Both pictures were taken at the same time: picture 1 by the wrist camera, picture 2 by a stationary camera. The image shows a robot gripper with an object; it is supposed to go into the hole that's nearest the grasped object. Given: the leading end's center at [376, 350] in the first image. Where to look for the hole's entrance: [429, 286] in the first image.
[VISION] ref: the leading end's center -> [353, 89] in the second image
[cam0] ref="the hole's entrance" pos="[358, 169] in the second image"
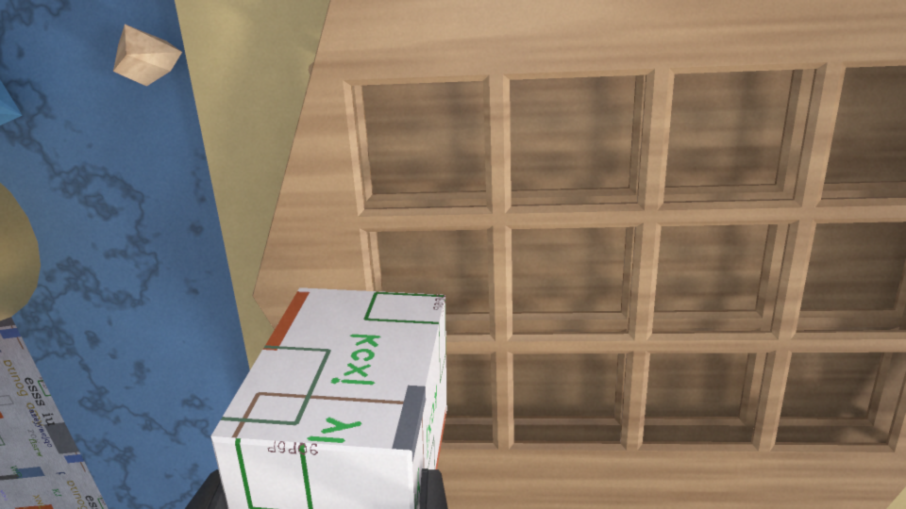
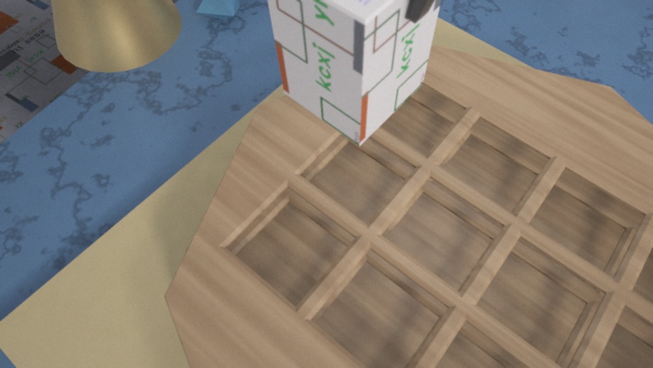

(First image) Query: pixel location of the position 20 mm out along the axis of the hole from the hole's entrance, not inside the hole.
[423, 315]

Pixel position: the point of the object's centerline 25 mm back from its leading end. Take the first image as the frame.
[356, 409]

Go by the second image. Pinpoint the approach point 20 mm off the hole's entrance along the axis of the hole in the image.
[362, 144]

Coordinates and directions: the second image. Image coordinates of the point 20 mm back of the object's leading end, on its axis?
[354, 53]

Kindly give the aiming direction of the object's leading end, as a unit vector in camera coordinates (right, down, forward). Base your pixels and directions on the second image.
[0.04, 0.49, 0.87]

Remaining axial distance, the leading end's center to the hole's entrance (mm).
45 mm

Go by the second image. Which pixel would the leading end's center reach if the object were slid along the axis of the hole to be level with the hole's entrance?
[345, 153]

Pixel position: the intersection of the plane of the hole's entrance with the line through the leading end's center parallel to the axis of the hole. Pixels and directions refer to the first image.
[398, 278]

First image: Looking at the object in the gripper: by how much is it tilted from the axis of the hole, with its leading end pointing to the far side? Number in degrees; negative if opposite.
-4.0

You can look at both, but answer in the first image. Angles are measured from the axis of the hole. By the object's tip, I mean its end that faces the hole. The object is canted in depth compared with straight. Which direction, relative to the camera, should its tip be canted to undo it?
Away from the camera

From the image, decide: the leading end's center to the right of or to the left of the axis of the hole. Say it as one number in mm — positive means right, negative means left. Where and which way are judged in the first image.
-11

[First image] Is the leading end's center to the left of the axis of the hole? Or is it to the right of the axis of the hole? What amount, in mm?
left, 11 mm

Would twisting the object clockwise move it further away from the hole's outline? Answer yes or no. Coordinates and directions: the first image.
Yes

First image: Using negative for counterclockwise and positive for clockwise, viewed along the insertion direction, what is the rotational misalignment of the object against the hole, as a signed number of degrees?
+2.7°

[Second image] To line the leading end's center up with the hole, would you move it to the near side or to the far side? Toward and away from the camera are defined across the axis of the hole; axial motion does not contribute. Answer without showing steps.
near side

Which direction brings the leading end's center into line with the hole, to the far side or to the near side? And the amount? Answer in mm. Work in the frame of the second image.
near side, 8 mm
